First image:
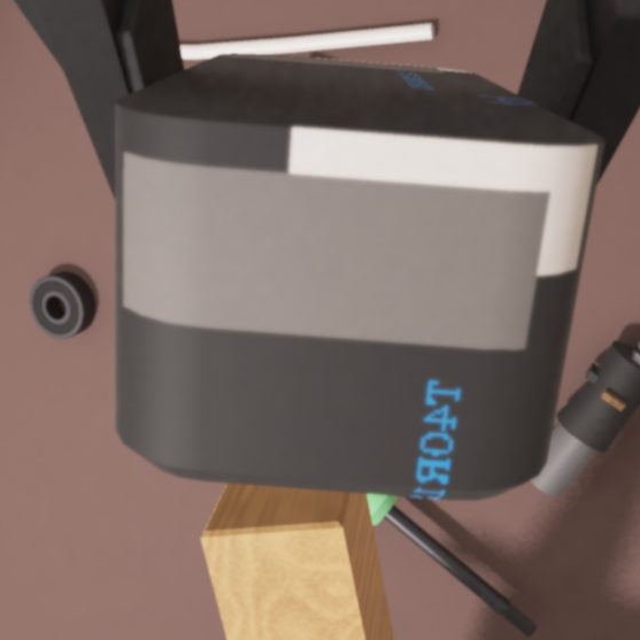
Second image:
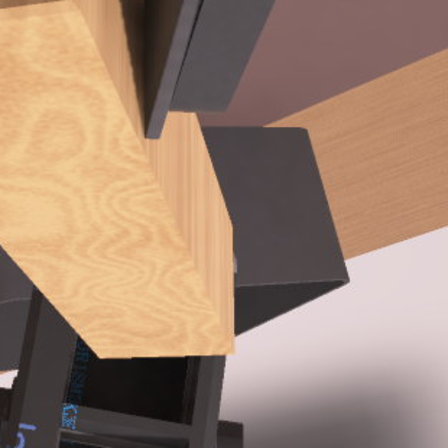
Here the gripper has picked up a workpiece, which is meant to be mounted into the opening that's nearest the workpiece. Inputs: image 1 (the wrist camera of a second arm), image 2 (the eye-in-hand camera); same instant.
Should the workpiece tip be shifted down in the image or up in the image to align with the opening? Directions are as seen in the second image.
down

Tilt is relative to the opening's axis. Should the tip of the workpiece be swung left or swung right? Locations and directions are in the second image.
It should be swung left.

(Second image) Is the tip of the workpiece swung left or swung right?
It's swung right.

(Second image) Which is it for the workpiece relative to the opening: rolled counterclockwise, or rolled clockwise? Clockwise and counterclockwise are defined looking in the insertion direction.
counterclockwise

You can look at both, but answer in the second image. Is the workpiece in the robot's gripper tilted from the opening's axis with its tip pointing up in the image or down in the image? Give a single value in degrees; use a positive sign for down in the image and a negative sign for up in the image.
2

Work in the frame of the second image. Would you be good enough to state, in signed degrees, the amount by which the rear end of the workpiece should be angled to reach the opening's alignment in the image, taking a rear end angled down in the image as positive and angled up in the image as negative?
+2°

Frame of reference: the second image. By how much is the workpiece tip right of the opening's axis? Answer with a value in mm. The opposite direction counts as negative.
3

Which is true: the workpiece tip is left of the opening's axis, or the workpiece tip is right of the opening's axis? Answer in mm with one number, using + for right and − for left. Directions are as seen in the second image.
3
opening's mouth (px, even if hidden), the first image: x=315, y=294
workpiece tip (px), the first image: x=283, y=489
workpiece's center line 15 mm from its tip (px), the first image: x=304, y=583
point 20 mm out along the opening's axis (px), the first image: x=303, y=440
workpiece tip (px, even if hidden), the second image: x=166, y=293
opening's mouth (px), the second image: x=136, y=351
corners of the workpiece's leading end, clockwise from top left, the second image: x=107, y=239, x=228, y=231, x=231, y=351, x=104, y=355
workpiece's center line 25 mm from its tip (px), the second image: x=131, y=230
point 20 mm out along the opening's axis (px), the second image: x=144, y=320
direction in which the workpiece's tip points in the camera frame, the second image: [0.32, 0.33, 0.89]
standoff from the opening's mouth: 29 mm
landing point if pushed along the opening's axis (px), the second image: x=150, y=342
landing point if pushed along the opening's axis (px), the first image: x=297, y=287

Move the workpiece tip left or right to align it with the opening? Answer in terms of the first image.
right

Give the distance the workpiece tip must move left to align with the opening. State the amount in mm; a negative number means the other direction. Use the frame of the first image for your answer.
-2
